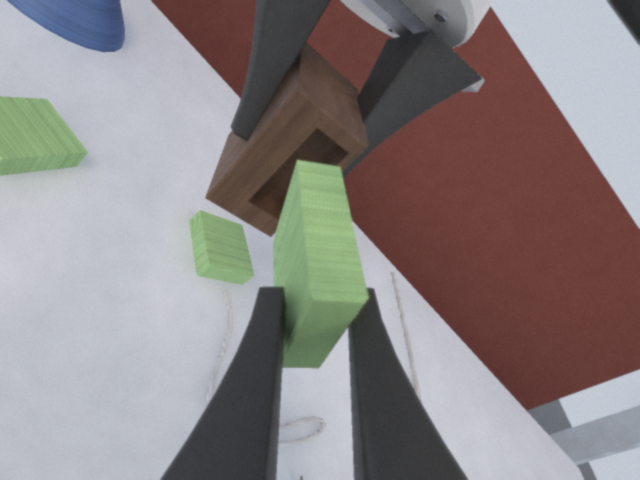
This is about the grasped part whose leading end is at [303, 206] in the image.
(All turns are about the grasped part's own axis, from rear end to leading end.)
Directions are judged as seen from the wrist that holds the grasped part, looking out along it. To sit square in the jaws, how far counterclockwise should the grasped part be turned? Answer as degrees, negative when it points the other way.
15.4
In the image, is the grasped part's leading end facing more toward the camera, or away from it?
Away
